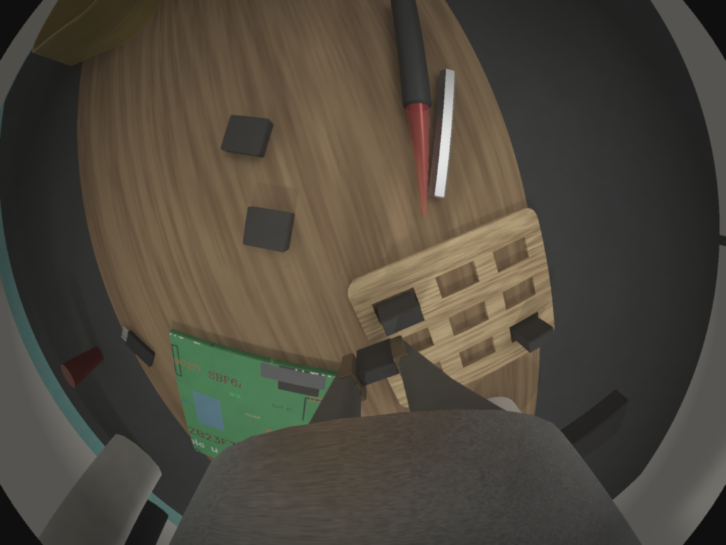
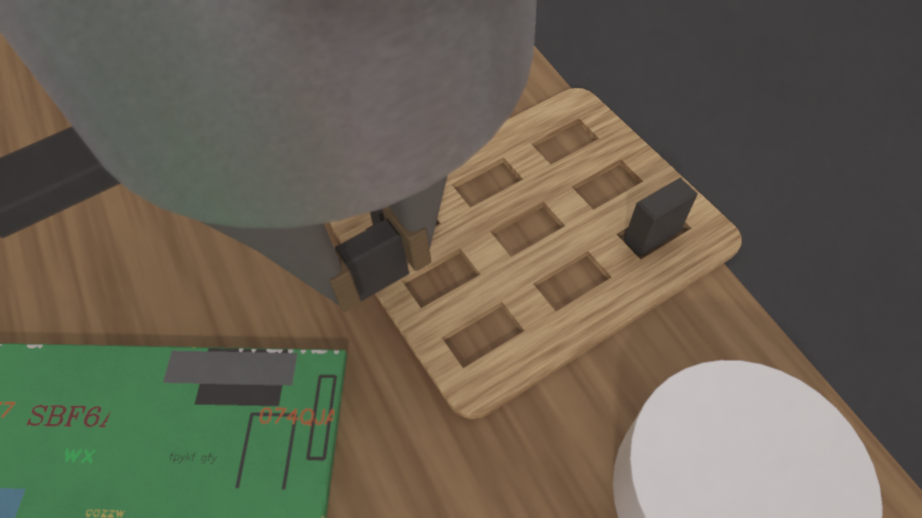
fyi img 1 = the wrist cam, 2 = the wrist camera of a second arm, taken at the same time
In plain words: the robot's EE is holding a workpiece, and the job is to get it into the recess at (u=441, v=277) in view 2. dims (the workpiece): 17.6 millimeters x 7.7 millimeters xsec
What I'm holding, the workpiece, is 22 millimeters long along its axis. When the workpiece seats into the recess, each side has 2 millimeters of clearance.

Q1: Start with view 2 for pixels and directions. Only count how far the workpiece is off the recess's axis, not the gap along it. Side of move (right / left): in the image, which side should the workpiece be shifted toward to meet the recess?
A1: Right

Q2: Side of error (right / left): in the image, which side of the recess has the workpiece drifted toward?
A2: Left

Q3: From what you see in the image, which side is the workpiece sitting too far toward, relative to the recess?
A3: The left

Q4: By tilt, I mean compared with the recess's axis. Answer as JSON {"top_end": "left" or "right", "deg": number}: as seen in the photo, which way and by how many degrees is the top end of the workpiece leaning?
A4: {"top_end": "left", "deg": 2}

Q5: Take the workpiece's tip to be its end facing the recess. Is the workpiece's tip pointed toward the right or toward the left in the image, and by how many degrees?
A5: Toward the right, 2°

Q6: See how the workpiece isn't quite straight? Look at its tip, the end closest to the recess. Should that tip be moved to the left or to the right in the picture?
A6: Left
